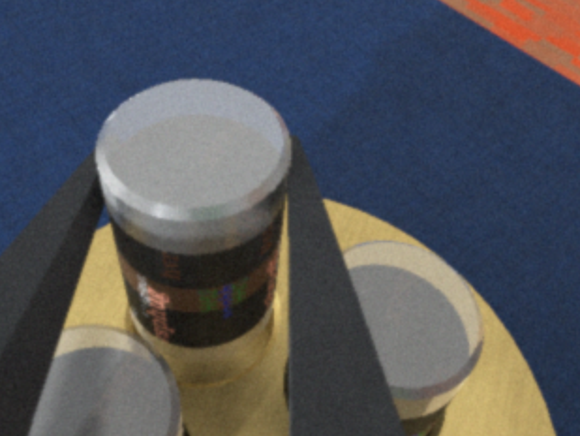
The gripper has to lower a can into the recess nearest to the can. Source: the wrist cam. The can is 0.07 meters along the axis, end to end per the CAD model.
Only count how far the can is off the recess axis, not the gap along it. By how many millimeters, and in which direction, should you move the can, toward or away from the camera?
1 mm away from the camera

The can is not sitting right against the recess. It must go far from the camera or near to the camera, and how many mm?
Far from the camera, by 1 mm.
